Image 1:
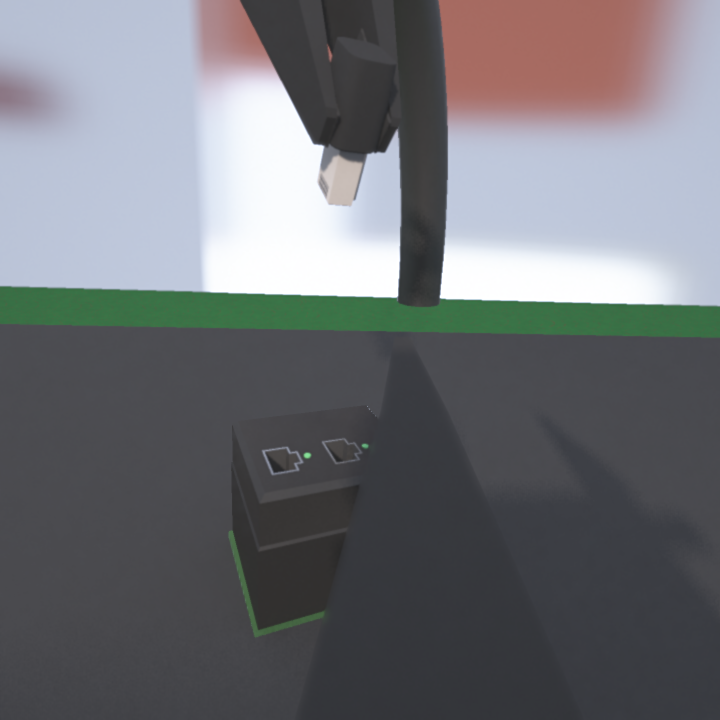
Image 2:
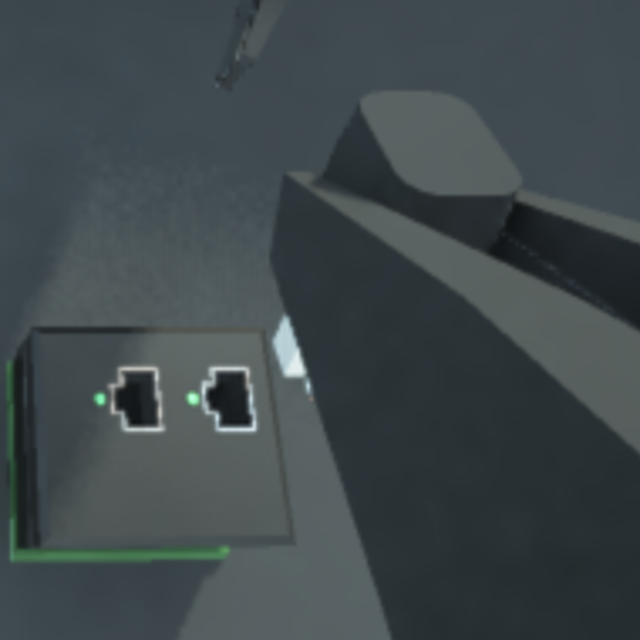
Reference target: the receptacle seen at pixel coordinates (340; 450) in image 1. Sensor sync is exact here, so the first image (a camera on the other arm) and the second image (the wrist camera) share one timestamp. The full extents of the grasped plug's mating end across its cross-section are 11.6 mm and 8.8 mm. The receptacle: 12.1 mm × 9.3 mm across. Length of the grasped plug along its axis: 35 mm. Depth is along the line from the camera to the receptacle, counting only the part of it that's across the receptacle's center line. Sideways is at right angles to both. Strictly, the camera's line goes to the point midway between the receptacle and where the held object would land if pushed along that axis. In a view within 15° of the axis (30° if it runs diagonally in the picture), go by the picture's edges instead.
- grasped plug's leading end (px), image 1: [333, 194]
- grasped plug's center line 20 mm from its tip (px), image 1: [351, 118]
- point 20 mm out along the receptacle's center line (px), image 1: [344, 394]
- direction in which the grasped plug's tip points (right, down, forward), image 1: [-0.25, 0.69, 0.68]
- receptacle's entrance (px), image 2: [140, 398]
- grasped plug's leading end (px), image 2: [323, 359]
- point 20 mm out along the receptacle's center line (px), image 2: [164, 382]
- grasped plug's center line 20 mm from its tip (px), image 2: [381, 247]
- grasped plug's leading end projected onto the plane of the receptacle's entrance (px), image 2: [165, 434]
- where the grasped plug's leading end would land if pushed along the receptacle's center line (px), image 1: [319, 440]

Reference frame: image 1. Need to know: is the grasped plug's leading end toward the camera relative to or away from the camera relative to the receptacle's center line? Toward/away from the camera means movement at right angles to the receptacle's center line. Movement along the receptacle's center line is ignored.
away

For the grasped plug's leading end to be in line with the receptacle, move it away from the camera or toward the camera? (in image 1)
toward

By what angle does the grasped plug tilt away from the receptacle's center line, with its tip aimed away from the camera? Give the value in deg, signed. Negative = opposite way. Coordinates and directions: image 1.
22.3

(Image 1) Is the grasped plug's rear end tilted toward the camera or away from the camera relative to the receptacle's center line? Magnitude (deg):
22.3° toward

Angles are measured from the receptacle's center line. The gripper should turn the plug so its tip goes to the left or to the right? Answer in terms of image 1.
So the tip goes to the right.

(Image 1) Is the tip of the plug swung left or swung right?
It's swung left.

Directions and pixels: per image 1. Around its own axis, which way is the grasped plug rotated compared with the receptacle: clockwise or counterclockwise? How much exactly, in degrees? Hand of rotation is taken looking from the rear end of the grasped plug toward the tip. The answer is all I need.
0.7° clockwise

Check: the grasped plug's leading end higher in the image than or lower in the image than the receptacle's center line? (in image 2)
lower
